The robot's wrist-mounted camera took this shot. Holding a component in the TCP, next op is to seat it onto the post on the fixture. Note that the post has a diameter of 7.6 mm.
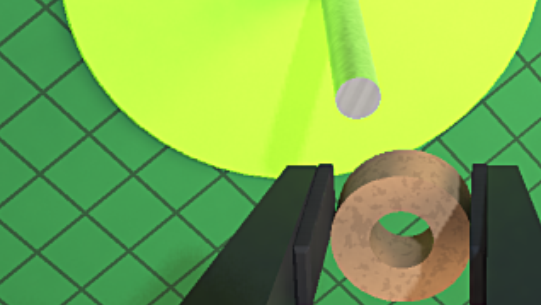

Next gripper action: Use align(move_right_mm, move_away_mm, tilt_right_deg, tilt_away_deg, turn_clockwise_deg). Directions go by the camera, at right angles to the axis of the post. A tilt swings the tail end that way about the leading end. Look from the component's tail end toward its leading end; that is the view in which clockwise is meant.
align(-3.4, 2.0, 12, 3, 0)
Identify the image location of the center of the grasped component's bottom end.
(405, 209)
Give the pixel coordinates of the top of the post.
(358, 98)
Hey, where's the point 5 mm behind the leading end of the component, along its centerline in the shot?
(402, 231)
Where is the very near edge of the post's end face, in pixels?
(354, 78)
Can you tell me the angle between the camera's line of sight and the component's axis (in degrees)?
32.7 degrees
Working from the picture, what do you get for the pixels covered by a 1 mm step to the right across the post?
6.1
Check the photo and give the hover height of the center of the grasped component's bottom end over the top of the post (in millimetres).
37 mm
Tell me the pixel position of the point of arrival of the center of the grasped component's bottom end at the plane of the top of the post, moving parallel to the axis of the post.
(376, 82)
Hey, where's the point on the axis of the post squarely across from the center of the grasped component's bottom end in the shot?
(383, 228)
